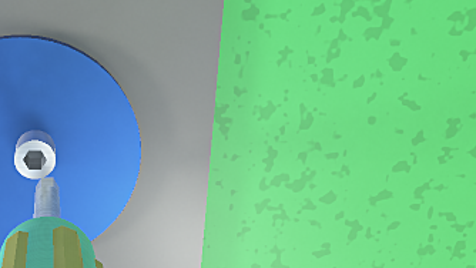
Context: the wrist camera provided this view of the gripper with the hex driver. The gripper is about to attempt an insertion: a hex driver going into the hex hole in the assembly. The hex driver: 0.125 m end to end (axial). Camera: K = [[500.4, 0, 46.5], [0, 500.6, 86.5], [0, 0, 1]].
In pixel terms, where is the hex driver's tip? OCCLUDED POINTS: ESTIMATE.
(47, 186)

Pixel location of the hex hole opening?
(34, 159)

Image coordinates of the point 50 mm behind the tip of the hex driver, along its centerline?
(47, 256)

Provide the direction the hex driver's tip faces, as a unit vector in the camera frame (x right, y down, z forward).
[0.00, -0.15, 0.99]

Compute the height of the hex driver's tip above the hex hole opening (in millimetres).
0.5 mm

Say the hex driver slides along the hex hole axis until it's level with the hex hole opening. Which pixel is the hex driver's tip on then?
(47, 186)

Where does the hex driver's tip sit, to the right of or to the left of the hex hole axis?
right

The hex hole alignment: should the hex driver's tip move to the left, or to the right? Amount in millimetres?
left, 4.7 mm

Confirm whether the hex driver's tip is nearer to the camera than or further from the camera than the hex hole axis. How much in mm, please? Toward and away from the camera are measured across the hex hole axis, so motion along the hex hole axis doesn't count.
further, 9.6 mm

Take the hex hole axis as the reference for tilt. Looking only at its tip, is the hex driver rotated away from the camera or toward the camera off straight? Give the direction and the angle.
Away from the camera, 5.8°

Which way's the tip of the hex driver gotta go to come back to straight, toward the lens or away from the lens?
Toward
